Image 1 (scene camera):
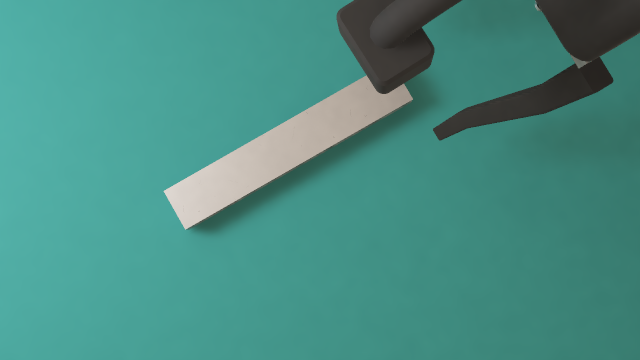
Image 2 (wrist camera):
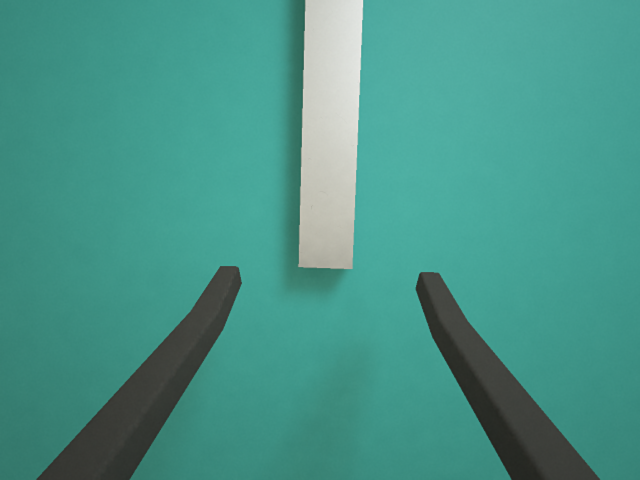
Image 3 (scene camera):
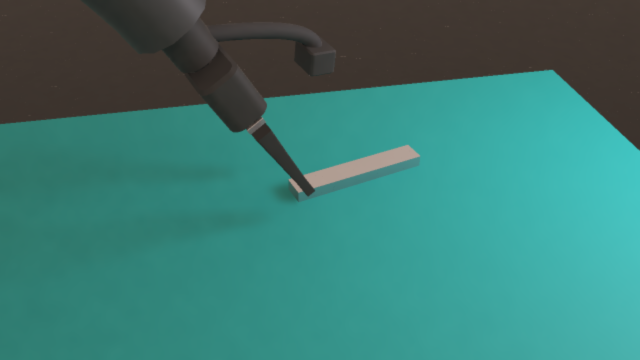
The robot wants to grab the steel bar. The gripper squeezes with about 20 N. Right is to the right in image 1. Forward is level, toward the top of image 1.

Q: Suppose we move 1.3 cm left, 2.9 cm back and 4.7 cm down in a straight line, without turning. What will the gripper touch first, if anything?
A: The table
